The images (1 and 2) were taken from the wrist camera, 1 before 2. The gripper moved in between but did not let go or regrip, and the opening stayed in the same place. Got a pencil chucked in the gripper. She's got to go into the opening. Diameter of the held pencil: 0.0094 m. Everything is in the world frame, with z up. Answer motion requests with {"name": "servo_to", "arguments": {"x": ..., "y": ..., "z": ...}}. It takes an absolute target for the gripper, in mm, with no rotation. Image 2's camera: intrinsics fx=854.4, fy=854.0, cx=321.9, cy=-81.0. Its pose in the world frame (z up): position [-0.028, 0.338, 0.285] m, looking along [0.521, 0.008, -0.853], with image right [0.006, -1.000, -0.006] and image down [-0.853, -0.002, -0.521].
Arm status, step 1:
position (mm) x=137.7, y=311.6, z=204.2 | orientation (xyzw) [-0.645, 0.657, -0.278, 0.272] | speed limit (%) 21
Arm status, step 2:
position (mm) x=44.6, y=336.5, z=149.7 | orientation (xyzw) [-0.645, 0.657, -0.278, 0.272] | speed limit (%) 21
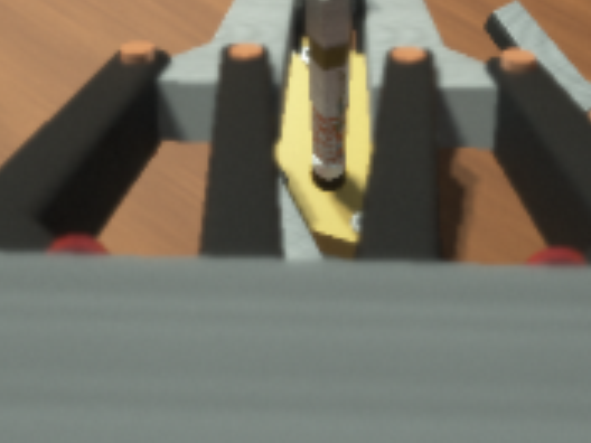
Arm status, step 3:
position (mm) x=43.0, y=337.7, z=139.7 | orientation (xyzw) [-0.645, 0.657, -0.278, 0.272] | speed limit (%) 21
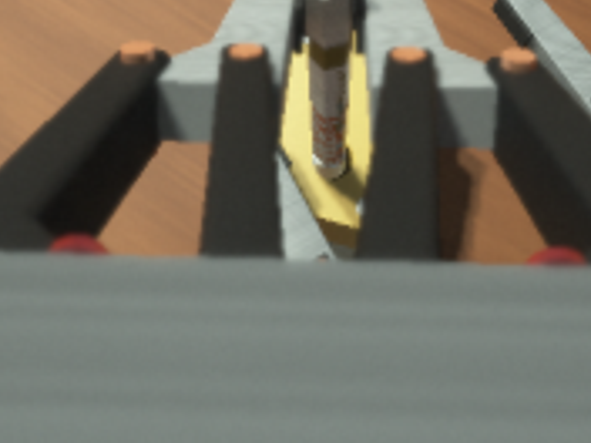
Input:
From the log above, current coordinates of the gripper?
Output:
x=43.0, y=337.7, z=139.7
